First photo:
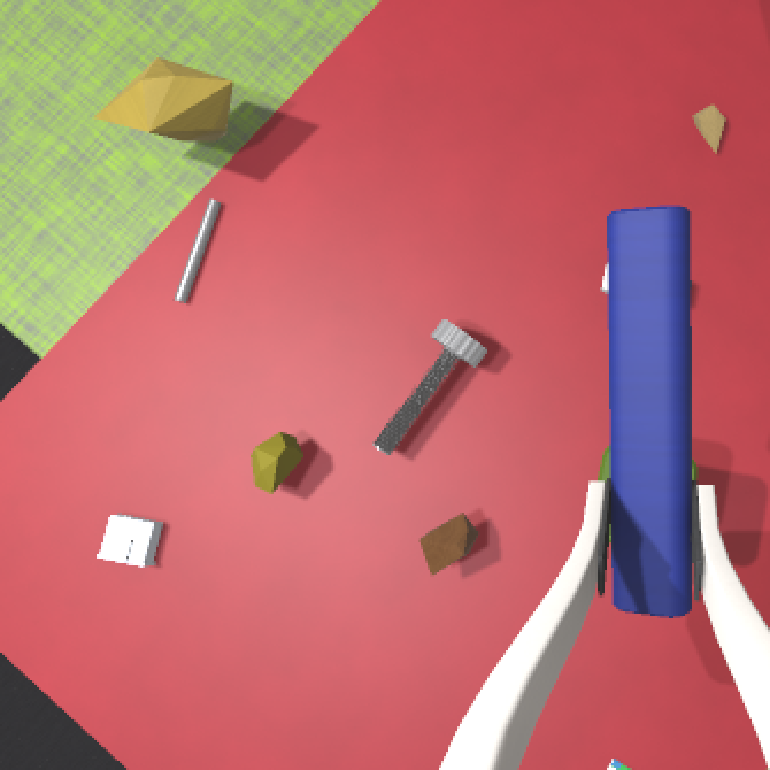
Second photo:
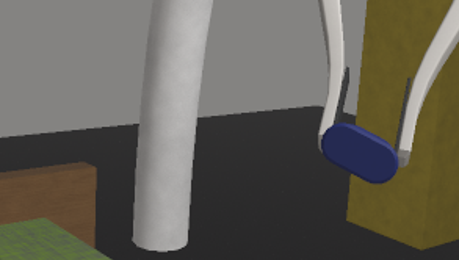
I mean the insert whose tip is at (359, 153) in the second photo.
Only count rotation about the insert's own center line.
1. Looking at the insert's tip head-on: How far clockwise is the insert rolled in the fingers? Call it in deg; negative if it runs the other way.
17
